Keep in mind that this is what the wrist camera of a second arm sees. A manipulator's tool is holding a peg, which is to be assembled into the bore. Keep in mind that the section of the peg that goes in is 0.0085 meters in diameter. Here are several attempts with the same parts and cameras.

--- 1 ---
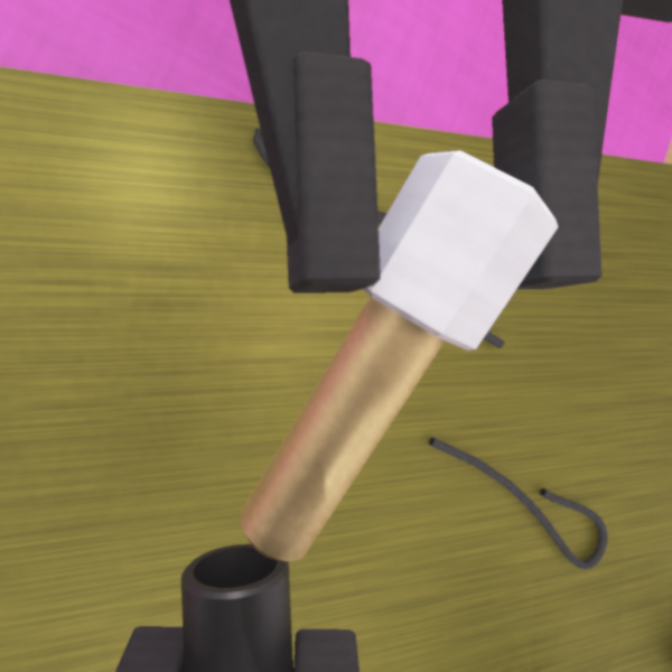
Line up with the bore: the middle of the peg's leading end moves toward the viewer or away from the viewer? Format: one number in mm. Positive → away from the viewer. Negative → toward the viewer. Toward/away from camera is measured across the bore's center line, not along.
-1.7
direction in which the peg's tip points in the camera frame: [-0.49, 0.84, 0.21]

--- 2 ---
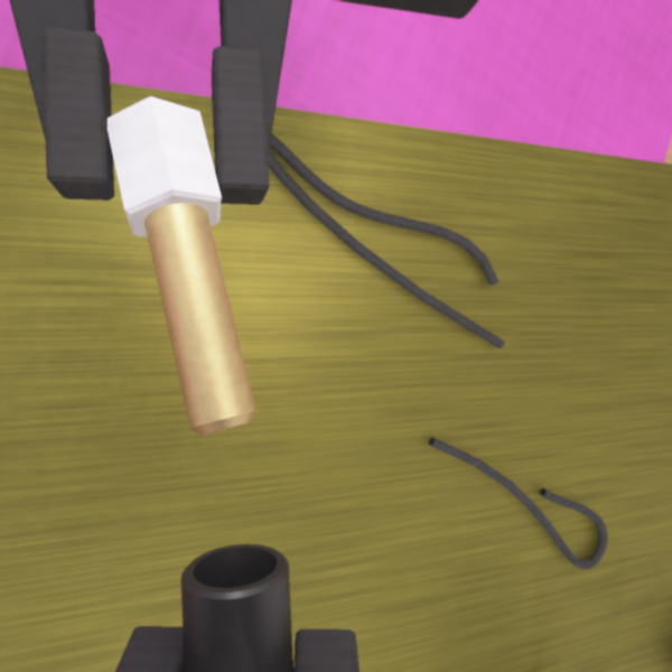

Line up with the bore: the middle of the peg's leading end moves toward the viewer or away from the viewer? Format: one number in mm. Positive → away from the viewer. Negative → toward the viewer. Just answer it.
-9.3
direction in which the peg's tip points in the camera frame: [0.26, 0.95, -0.16]
